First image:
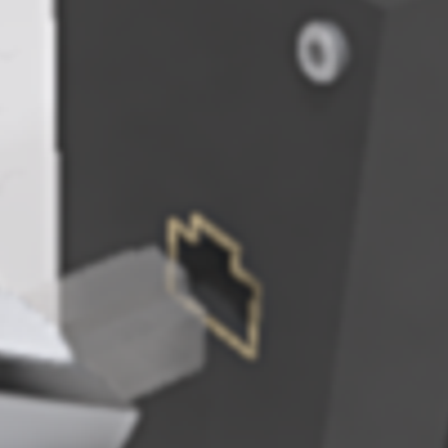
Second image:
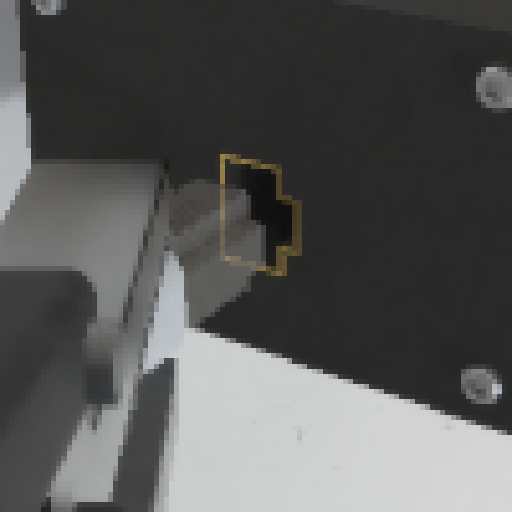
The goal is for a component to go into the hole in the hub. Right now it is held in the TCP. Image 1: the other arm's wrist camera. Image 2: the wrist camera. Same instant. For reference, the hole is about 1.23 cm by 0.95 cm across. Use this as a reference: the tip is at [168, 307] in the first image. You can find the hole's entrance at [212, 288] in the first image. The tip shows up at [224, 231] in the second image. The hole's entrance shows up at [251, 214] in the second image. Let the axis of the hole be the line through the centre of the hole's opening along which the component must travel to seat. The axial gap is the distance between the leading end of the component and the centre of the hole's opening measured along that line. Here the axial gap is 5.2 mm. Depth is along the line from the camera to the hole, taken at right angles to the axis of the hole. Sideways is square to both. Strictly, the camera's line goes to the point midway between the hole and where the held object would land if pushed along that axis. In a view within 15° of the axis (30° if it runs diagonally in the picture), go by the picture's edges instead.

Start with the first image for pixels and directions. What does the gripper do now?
It's lined up and straight, so slide it straight in.
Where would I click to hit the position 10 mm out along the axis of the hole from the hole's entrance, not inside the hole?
[128, 324]
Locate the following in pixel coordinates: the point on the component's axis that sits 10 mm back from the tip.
[82, 343]
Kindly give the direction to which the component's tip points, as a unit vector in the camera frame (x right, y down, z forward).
[0.82, -0.41, 0.41]
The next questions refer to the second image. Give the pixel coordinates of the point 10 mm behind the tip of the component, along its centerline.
[169, 267]
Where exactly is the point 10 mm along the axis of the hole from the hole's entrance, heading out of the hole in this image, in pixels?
[199, 248]
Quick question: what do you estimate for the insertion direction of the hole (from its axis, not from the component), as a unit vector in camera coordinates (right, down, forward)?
[0.53, -0.30, 0.79]
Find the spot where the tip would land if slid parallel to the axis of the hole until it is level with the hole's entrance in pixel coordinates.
[251, 214]
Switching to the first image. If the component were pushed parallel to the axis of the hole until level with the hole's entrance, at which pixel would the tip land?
[212, 288]
